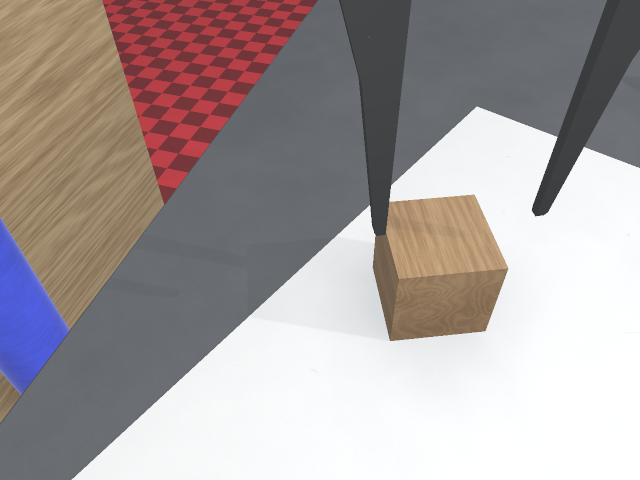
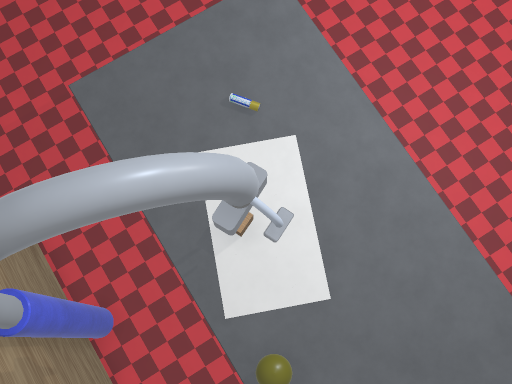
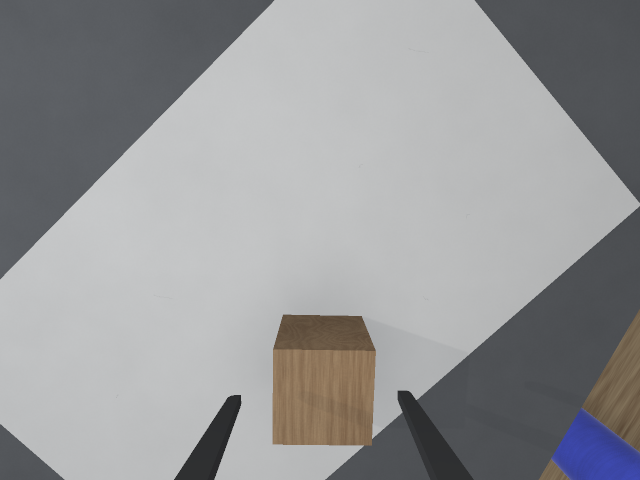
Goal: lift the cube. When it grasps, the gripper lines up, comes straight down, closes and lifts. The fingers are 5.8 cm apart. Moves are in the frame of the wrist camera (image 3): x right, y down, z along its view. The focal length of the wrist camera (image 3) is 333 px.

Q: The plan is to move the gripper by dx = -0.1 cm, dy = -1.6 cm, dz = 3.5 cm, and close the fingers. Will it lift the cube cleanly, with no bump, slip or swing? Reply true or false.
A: false

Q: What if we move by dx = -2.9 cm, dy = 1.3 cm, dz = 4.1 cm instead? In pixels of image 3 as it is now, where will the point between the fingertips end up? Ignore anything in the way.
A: (261, 383)
